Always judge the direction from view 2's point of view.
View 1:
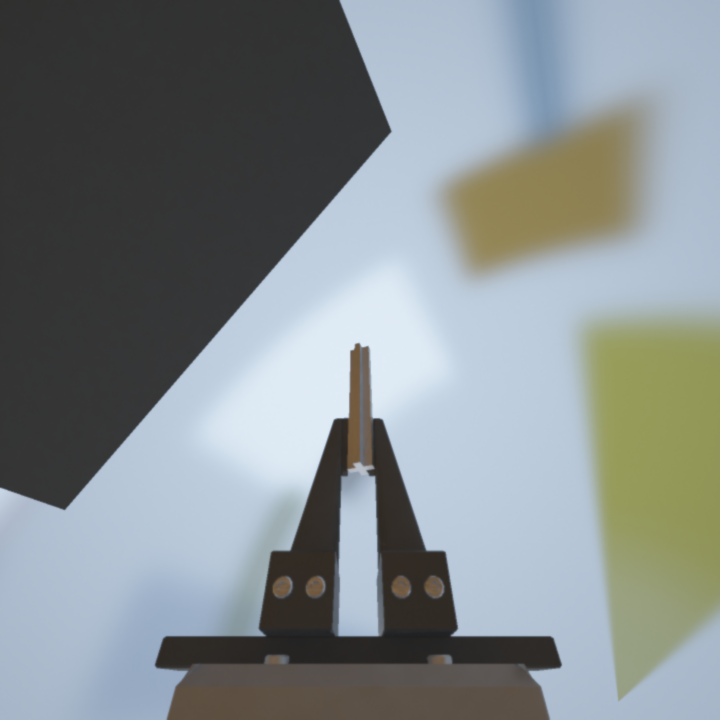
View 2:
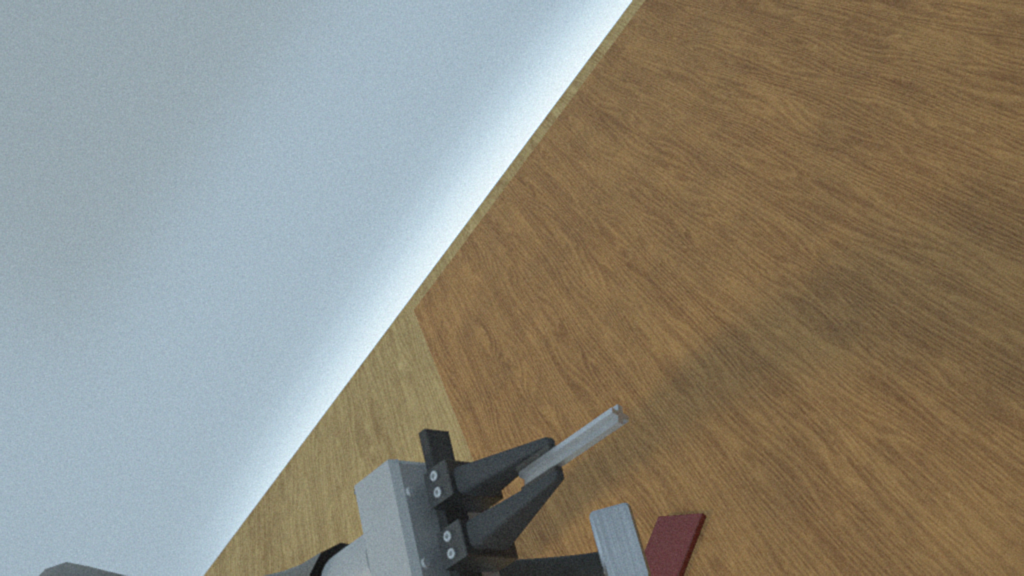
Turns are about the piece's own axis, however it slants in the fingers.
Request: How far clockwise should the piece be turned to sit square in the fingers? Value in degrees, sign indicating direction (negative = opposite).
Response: -20

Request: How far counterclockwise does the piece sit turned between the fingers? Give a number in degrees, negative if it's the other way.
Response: -20

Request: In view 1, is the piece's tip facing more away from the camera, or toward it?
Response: away
